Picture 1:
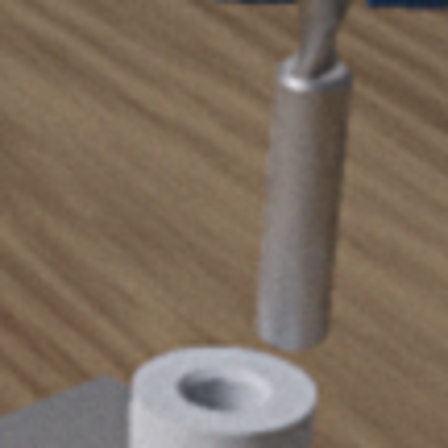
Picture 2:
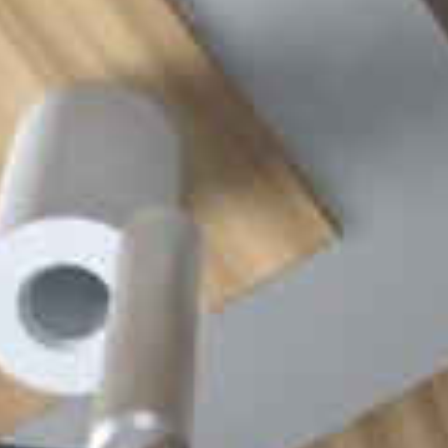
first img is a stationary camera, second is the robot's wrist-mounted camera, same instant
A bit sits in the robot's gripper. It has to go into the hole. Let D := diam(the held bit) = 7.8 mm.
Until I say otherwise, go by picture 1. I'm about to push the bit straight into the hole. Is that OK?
Not yet. Tilt the bit's tail end 4 deg away from the viewer, pivoting on its leading end. Shift the bit 7 mm to the left and 10 mm toward the viewer. Then slide it straight in.
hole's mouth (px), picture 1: (224, 389)
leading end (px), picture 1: (291, 335)
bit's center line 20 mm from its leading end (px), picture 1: (306, 165)
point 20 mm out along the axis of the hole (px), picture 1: (235, 209)
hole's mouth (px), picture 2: (69, 307)
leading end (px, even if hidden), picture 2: (161, 238)
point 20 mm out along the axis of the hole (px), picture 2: (45, 432)
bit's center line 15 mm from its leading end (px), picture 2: (151, 335)
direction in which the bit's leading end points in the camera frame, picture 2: [0.02, -0.41, 0.91]
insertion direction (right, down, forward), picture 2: [0.01, -0.35, 0.94]
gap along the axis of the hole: 2 mm
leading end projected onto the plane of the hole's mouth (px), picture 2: (162, 229)
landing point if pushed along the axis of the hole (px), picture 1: (290, 349)
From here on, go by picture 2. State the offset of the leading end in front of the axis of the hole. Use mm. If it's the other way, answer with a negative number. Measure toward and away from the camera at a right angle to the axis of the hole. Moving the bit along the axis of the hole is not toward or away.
10
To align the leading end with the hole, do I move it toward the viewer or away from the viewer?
away
